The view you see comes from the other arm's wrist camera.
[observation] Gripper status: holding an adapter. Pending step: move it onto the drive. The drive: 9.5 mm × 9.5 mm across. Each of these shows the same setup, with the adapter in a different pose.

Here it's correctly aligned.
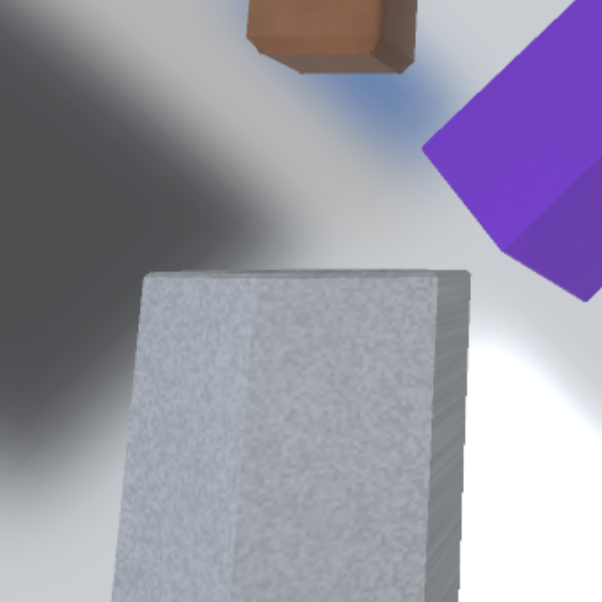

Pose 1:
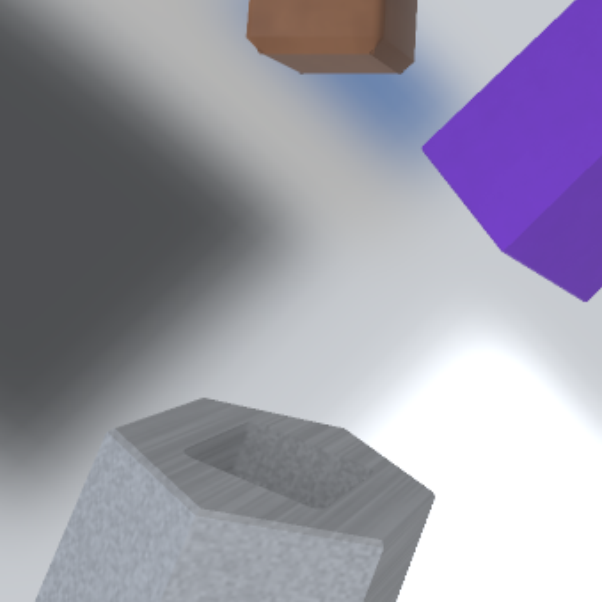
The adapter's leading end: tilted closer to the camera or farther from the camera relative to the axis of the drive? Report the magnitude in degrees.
closer, 10°

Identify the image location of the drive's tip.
[334, 64]

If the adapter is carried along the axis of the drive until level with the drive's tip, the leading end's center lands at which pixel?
[312, 62]

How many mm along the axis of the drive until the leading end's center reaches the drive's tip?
27.2 mm
